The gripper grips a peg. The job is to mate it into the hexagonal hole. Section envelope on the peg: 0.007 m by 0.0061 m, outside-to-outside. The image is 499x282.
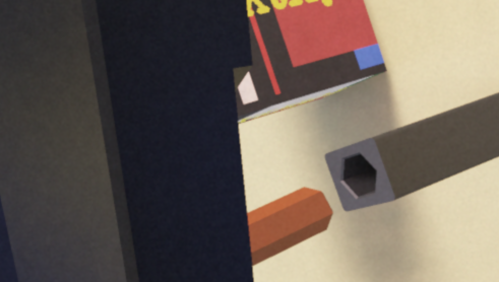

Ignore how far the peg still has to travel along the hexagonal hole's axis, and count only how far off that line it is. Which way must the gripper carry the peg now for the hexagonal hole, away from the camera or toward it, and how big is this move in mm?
Away from the camera, 4 mm.
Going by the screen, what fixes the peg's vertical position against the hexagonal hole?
Bring it higher
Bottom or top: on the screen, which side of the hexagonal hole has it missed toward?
bottom
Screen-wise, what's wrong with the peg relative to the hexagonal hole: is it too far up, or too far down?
It's too far down on the screen.
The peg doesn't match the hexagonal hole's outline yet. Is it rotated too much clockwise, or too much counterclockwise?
It's rotated too much clockwise.
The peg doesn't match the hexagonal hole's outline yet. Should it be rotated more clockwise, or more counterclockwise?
It should be rotated more counterclockwise.
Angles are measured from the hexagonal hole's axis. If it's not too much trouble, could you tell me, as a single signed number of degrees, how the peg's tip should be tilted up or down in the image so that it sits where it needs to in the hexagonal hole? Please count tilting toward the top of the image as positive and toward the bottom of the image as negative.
-3°
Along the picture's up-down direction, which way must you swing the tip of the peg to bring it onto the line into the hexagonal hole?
Downward
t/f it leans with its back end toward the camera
false
